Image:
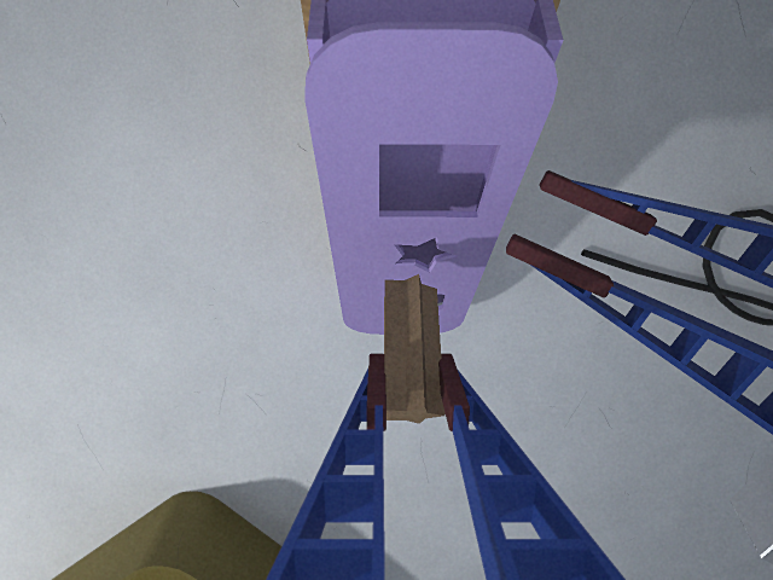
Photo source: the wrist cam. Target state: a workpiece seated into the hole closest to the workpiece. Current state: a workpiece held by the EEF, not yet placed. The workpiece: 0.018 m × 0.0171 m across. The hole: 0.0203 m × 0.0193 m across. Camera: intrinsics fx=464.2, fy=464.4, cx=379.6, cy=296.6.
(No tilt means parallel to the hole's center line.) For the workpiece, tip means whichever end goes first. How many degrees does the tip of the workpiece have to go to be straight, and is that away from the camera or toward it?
3°, toward the camera
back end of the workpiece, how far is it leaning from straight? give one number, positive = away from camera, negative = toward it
-3°
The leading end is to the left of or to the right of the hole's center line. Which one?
Left
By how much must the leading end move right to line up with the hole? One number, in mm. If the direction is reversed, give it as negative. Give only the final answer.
5.1
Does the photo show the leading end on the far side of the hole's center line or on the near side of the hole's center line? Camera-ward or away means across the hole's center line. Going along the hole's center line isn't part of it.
Near side
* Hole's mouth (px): [422, 256]
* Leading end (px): [407, 288]
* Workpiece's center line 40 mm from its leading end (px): [411, 410]
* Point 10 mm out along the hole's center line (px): [423, 282]
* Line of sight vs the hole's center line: 59°
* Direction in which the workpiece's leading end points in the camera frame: [0.00, -0.87, 0.49]
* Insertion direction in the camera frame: [0.00, -0.90, 0.44]
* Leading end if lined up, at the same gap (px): [423, 290]
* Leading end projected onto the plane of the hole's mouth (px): [406, 253]
